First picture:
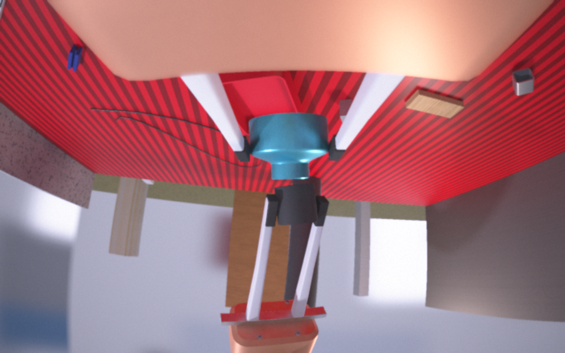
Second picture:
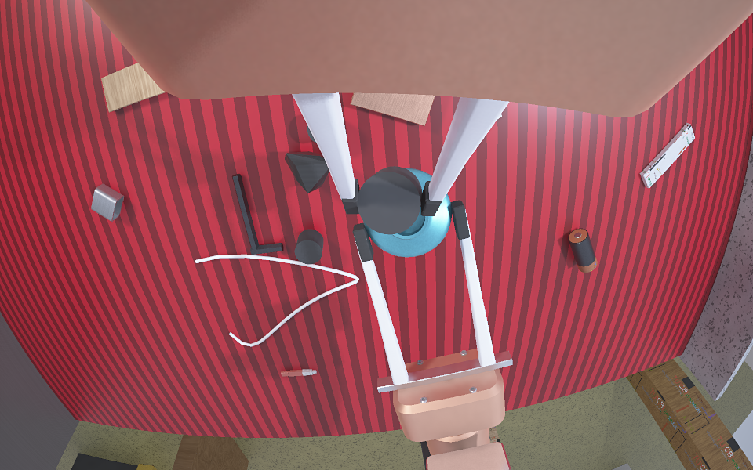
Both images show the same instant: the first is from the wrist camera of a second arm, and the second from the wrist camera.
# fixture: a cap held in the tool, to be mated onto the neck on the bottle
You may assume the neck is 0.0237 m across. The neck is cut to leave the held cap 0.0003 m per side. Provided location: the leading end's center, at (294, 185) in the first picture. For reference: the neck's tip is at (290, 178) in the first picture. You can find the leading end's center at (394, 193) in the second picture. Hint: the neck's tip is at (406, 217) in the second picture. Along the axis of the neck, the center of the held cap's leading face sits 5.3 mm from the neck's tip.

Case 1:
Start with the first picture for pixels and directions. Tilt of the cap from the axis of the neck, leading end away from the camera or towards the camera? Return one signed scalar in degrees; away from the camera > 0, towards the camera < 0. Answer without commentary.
5
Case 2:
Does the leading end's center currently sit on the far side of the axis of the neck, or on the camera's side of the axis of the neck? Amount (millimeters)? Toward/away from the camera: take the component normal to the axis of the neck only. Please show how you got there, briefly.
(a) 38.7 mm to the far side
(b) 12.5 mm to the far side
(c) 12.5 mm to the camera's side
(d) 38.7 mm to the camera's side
Leading end at (294, 185), neck at (290, 178)
Gap along the axis ≈ 5.3 mm
Pushed straight on, it lands at (293, 177)
Its miss has a component of 0.5 px away from the camera
Scale that way ≈ 0.04 px/mm
Offset = 0.5 / 0.04 = 12.5 mm
=> b
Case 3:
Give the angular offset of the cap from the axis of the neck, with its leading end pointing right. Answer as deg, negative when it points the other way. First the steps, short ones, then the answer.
Leading end at (294, 185)
20 mm back along its center line: (297, 215)
If it were straight, that would be at (295, 214)
The difference has a component of 2.1 px right
At about 1.48 px/mm, that's 2.1 / 1.48 = 1.4 mm
Its back end leans asin(1.4 / 20) = 4° that way, so its leading end points left
=> -4
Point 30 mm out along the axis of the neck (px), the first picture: (292, 225)
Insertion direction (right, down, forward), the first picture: [-0.04, -1.00, -0.02]
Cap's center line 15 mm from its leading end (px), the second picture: (391, 199)
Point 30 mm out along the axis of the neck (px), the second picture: (404, 225)
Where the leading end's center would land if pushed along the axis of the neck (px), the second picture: (395, 193)
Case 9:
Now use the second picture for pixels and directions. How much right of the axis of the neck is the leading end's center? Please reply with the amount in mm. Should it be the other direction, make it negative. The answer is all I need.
-5.7
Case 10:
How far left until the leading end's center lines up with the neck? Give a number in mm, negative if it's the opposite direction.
-5.7
